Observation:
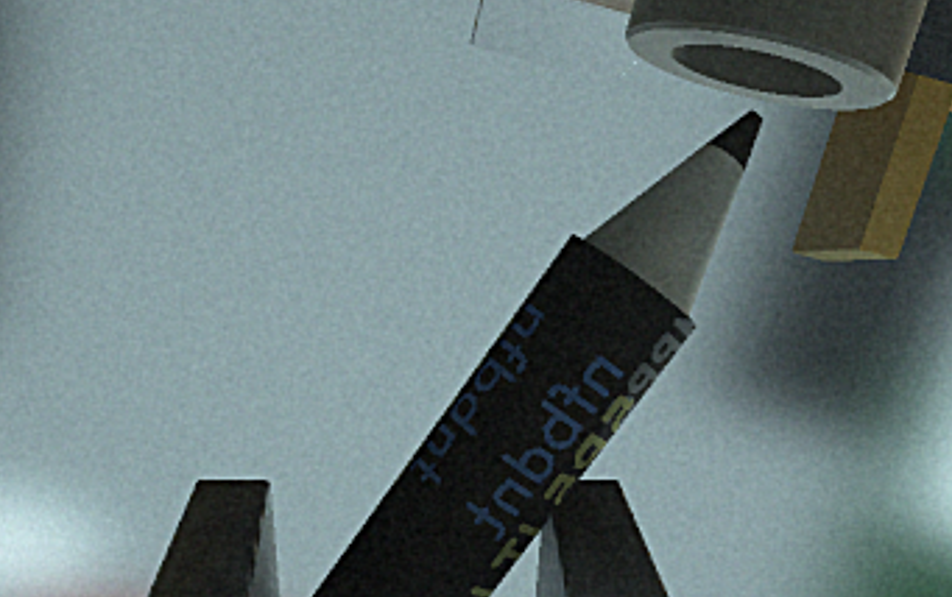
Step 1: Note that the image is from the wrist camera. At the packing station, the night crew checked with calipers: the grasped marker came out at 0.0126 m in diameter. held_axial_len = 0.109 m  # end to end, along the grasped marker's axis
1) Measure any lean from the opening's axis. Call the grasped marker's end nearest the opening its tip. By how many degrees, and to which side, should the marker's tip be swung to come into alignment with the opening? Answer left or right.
20.8 degrees, left

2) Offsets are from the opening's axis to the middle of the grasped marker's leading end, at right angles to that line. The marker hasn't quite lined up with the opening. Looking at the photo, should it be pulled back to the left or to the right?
It should be pulled back to the left.
